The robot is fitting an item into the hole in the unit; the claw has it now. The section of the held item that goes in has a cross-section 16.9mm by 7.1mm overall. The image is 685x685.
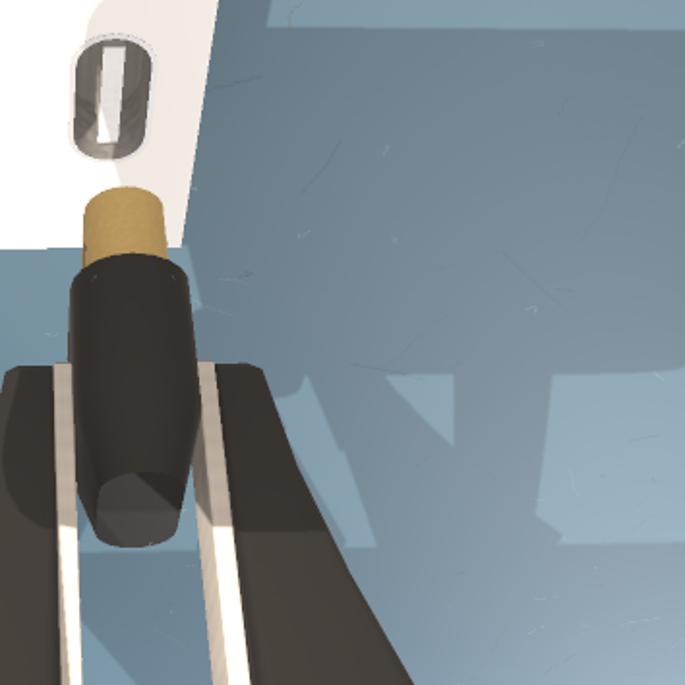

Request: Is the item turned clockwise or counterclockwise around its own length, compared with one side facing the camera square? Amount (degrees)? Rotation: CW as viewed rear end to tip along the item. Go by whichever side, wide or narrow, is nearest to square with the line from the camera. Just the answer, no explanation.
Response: Clockwise, 6°
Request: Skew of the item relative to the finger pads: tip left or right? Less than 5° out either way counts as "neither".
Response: neither
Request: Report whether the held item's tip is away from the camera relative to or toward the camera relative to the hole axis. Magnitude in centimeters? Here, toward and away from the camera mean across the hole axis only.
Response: 0.0 cm
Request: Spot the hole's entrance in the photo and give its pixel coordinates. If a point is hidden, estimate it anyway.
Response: (111, 102)
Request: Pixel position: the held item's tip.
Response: (120, 244)
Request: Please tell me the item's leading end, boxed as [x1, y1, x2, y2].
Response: [80, 185, 162, 296]
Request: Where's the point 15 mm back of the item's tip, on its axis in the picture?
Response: (130, 382)
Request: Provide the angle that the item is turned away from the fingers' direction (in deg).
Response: 0°
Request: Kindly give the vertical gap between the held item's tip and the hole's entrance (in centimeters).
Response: 1.8 cm
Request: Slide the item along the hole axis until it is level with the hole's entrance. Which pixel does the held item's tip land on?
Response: (111, 103)
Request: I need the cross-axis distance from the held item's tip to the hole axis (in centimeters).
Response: 0.0 cm
